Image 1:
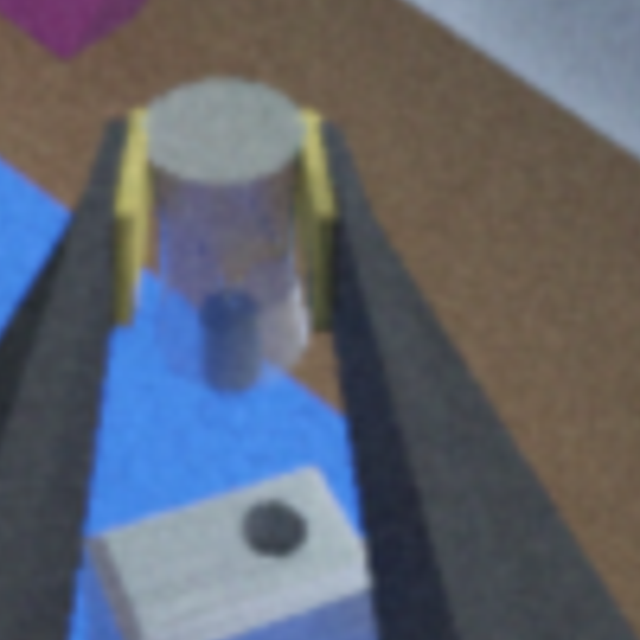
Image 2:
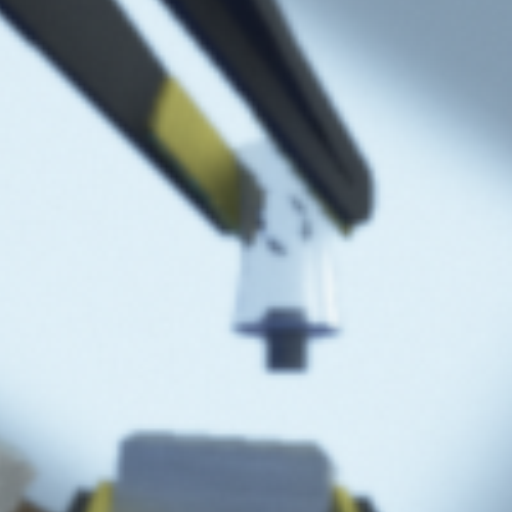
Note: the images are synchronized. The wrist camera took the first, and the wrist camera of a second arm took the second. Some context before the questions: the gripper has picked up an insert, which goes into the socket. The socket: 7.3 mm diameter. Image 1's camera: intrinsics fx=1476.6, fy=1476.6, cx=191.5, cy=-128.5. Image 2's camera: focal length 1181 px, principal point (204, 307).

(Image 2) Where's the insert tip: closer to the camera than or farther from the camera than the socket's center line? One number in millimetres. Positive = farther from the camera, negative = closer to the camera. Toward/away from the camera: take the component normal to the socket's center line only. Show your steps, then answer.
Image 2: tip at (286, 371), socket at (272, 444)
Image 1: tip at (232, 372), socket at (274, 528)
Let g be the gap along the axis, d the offset away from image 2's camera, and s the offset to the right in image 2
s ≈ 1.1 mm
In image 2 it looks 10.4 mm out along the axis: 0.99 g - 0.11 d = 10.4
In image 1 it looks 14.9 mm out along the axis: 0.65 g + 0.63 d + 0.43 s = 14.9
Solving: g = 11.7 mm, d = 10.8 mm
So: 10.8
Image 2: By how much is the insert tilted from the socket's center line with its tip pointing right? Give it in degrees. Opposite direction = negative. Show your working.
Tip at (286, 371)
20 mm back along its center line: (287, 236)
If it were straight, that would be at (296, 236)
The difference has a component of 8.9 px left
At about 6.86 px/mm, that's 8.9 / 6.86 = 1.3 mm
Its back end leans asin(1.3 / 20) = 4° that way, so its tip points right
So: 4
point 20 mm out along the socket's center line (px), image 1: (281, 384)
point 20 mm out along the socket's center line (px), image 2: (284, 296)
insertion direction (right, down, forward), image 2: [-0.09, 0.97, -0.21]
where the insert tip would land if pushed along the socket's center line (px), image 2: (279, 453)
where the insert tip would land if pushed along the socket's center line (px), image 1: (229, 452)
